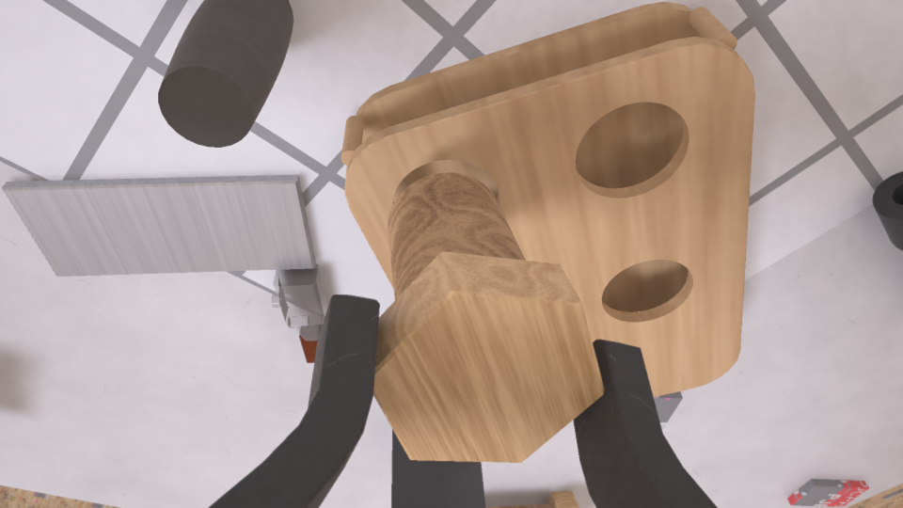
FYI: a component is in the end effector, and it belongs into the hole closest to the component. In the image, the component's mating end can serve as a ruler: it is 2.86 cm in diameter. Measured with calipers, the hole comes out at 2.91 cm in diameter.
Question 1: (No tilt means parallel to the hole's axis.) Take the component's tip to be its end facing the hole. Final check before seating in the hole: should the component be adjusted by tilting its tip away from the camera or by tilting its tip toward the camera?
It should be adjusted by tilting its tip 12° toward the camera.

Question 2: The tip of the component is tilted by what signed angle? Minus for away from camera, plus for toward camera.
-12°

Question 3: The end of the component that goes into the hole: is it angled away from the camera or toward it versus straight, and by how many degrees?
Away from the camera, 12°

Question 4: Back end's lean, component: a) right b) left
a

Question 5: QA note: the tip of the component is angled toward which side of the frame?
Left

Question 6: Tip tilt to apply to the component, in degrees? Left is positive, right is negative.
-5°

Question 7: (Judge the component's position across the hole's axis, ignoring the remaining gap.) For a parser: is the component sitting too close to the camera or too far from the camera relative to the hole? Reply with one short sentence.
It is too close to the camera.

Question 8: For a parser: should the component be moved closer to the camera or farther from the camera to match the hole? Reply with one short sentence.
It should be moved farther from the camera.

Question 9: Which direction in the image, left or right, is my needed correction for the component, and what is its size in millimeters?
Right, 1.1 mm

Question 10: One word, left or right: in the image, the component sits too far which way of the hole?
left

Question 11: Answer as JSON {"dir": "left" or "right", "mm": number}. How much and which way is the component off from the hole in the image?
{"dir": "left", "mm": 1.1}
